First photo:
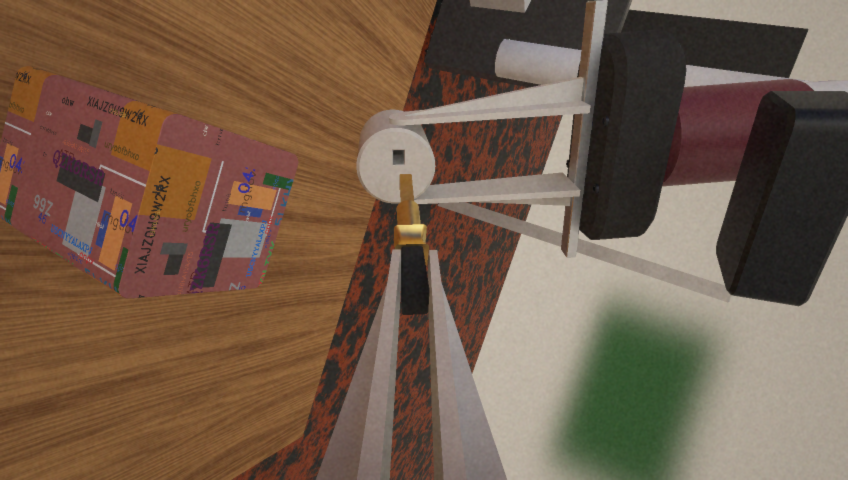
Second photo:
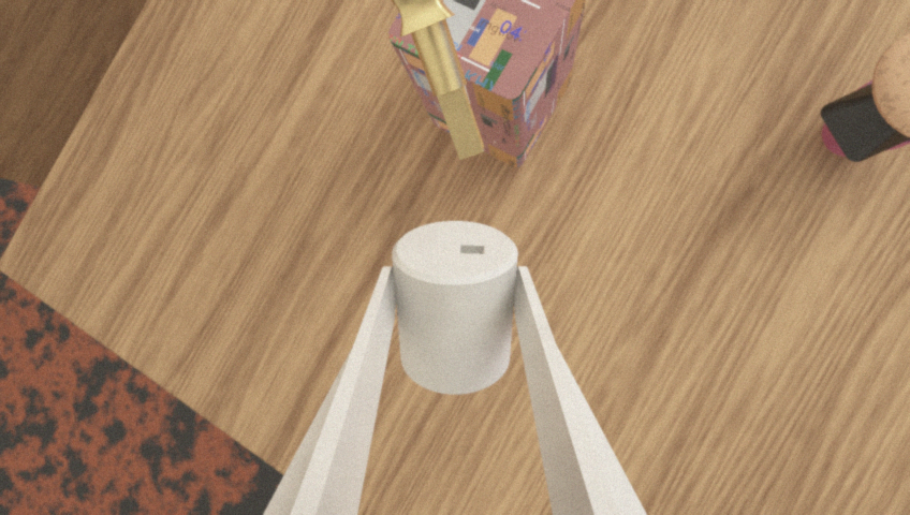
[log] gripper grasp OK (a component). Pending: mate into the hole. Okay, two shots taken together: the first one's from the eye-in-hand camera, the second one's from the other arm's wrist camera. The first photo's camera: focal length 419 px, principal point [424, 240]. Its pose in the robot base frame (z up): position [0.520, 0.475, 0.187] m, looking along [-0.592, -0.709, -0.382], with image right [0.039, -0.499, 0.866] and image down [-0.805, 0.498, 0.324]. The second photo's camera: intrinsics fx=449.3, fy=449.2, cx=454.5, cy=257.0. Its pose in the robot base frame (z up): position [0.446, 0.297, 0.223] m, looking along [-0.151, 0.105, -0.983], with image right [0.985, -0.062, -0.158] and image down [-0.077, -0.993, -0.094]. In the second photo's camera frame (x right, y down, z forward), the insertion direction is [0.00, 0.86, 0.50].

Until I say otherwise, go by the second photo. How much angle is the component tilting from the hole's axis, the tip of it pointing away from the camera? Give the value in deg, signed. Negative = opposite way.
-1
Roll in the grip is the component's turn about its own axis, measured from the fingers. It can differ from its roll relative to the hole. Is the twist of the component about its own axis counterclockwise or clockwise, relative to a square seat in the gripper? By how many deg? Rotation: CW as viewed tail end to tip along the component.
2 degrees clockwise
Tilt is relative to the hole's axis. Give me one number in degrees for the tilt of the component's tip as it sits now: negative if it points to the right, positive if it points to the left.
-20°
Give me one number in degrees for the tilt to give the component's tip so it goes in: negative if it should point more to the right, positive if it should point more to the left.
+20°
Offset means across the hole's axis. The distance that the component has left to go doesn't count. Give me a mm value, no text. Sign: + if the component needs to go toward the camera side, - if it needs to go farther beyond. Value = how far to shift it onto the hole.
-1
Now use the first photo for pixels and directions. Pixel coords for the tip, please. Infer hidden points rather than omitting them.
[405, 179]
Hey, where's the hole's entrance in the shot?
[398, 157]
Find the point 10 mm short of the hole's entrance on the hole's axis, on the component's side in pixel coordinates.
[399, 164]
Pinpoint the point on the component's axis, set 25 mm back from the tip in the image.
[408, 221]
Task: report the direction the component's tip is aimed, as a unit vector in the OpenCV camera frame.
[-0.08, -0.74, 0.66]
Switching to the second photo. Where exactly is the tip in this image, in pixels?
[472, 153]
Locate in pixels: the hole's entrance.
[471, 248]
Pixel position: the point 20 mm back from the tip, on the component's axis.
[447, 80]
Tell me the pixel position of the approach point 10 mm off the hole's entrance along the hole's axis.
[472, 219]
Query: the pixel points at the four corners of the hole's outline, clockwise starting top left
[460, 243], [483, 244], [483, 253], [459, 252]
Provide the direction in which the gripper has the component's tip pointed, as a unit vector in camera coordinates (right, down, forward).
[0.34, 0.83, 0.44]
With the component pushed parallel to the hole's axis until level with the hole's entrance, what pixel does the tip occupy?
[470, 250]
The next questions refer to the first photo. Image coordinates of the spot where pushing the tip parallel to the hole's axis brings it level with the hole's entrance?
[401, 158]
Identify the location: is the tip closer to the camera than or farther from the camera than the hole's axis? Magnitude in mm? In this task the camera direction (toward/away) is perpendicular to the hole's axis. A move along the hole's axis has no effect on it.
0 mm
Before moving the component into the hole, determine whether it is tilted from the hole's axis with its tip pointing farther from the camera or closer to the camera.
closer
